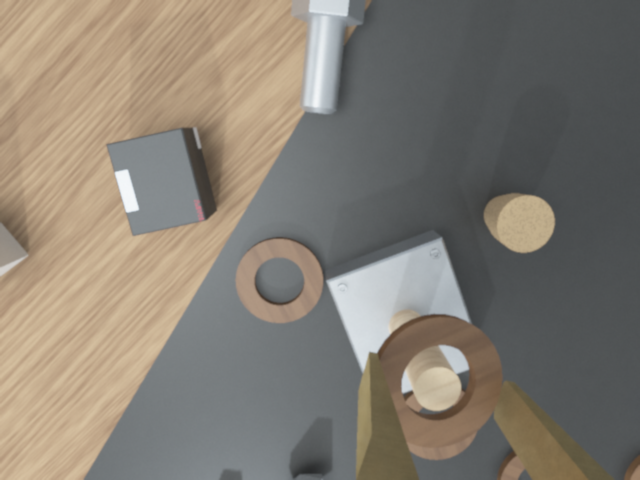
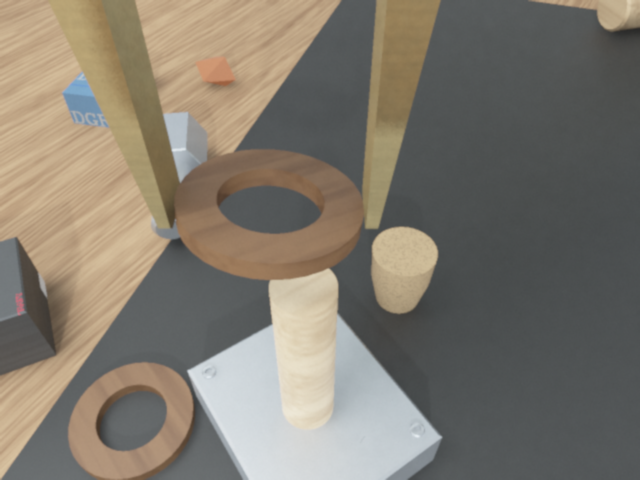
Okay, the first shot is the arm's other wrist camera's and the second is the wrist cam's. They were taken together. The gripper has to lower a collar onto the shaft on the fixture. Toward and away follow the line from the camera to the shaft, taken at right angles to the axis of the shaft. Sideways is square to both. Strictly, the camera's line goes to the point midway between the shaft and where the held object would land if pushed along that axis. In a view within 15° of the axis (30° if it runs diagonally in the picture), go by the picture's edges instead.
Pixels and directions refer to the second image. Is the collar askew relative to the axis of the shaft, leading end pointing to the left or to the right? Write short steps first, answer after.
Leading end at (270, 216)
10 mm back along its center line: (272, 179)
If it were straight, that would be at (267, 182)
The difference has a component of 5.4 px to the right
At about 4.72 px/mm, that's 5.4 / 4.72 = 1.1 mm
Its tail end leans asin(1.1 / 10) = 6° that way, so its leading end points to the left
Answer: left
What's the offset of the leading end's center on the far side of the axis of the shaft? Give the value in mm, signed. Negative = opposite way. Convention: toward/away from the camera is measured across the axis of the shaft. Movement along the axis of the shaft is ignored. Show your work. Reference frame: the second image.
The second image: leading end at (270, 216), shaft at (303, 286)
The first image: leading end at (433, 377), shaft at (437, 389)
Let g be the gap along the axis, d the offset away from the second image's camera, and s the offset to the right in the second image
s ≈ -6.5 mm
In the second image it looks 16.2 mm out along the axis: 0.61 g + 0.79 d + 0.03 s = 16.2
In the first image it looks -3.6 mm out along the axis: 0.49 g - 0.71 d + 0.5 s = -3.6
Solving: g = 13.9 mm, d = 10.1 mm
Answer: 10.1
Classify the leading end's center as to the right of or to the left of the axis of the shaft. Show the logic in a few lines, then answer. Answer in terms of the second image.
Leading end at (270, 216), shaft at (303, 286)
Gap along the axis ≈ 13.8 mm
Pushed straight on, it lands at (274, 256)
Its miss has a component of 27.3 px to the left
Scale that way ≈ 4.21 px/mm
Offset = 27.3 / 4.21 = 6.5 mm
Answer: left
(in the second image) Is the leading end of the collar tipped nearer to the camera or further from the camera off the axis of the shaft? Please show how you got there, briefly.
If it were straight, the collar would be seen about 45° from end-on
It's seen about 52° from end-on
Its tail end leans 52 - 45 = 7° further from the camera, so its leading end points nearer to the camera
Answer: nearer
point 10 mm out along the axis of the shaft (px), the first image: (444, 403)
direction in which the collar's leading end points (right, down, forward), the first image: [-0.15, -0.10, 0.98]
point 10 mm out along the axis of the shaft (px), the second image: (302, 258)
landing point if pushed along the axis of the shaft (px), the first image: (424, 359)
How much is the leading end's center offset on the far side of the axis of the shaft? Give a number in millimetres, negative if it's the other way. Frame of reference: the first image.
-12.0
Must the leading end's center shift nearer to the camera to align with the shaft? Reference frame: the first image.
no
